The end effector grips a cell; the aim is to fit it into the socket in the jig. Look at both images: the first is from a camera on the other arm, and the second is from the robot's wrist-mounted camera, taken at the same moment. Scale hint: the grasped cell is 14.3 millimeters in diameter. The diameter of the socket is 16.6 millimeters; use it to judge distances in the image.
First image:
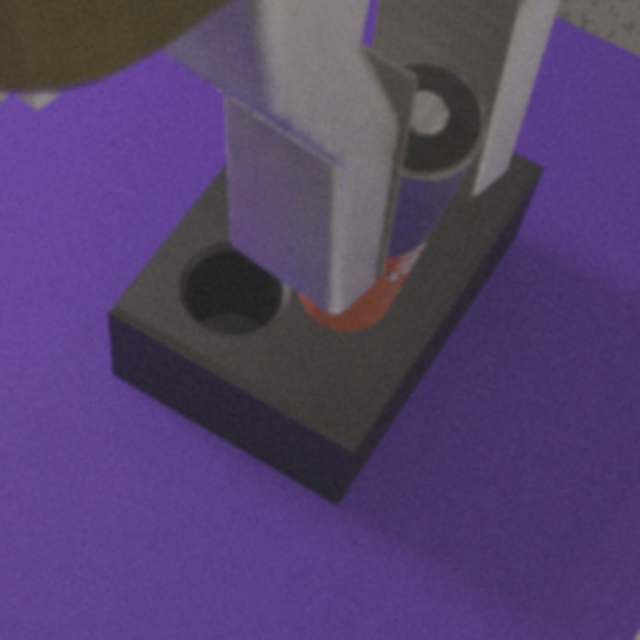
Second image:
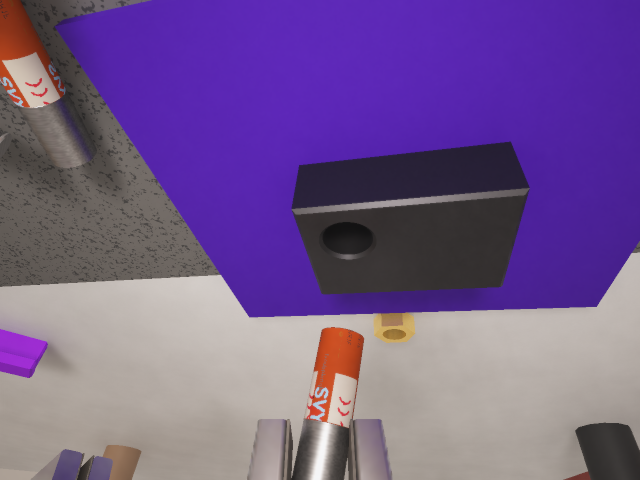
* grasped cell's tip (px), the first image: (345, 285)
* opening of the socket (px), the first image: (234, 287)
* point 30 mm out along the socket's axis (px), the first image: (244, 173)
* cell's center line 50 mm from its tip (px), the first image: (423, 117)
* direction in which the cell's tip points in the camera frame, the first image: [-0.04, 0.19, 0.98]
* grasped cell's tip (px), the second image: (342, 334)
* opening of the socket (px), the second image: (347, 241)
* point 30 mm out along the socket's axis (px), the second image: (344, 324)
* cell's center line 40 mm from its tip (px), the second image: (318, 473)
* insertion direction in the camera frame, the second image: [0.08, -0.76, 0.64]
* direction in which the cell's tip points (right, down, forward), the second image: [0.20, -0.85, 0.49]
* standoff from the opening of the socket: 22.4 mm
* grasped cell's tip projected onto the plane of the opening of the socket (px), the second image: (345, 278)
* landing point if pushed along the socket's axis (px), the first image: (328, 362)
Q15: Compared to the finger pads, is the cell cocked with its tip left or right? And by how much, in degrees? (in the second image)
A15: right, 11.4 deg
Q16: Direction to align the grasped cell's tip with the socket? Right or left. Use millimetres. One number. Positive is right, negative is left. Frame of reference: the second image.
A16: 0.2
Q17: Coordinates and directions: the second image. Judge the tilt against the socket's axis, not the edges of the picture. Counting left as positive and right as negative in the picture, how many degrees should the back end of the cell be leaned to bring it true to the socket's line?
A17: -7.2°
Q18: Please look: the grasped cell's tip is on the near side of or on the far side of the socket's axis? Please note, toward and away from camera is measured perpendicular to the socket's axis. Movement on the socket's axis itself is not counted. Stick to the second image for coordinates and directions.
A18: far side
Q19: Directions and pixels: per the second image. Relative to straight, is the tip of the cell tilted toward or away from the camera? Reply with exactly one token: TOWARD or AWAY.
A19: TOWARD
